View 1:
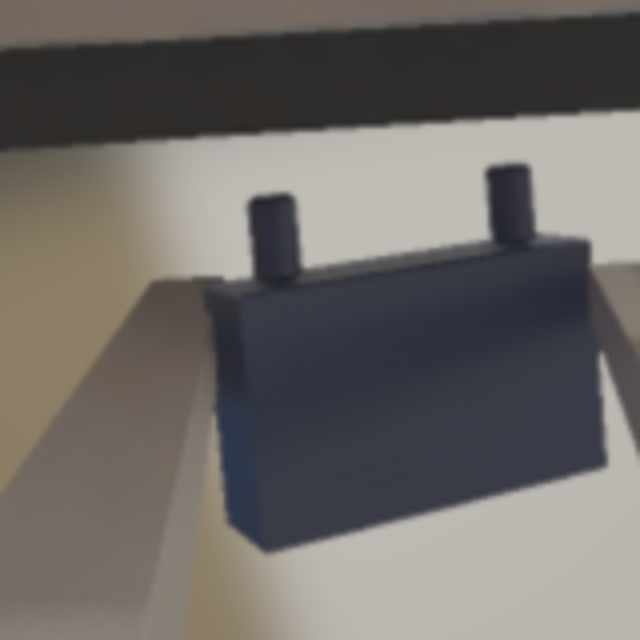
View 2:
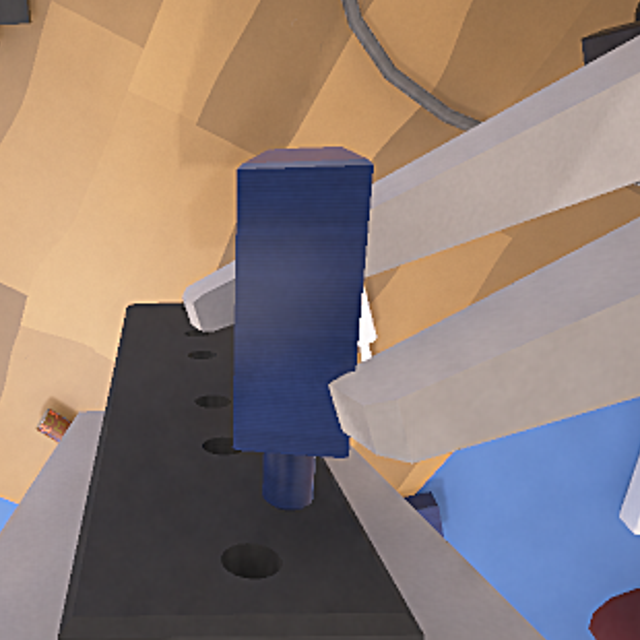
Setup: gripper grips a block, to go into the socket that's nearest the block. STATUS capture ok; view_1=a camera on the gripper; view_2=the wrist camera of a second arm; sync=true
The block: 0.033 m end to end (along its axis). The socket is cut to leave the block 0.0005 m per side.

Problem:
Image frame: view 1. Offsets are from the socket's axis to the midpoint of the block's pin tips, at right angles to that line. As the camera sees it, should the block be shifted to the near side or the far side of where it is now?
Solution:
the far side
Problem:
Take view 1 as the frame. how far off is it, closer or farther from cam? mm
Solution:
closer, 7 mm
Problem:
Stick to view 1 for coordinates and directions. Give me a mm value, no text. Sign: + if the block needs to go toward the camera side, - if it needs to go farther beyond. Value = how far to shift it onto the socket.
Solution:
-7
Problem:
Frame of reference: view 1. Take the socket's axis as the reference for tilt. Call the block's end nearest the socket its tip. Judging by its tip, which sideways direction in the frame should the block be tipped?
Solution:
Right
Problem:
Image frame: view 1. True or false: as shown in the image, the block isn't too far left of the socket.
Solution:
False
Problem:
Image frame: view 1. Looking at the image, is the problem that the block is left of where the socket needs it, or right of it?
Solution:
It's left of it.
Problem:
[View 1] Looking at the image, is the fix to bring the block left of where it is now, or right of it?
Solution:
The fix is to bring it right.
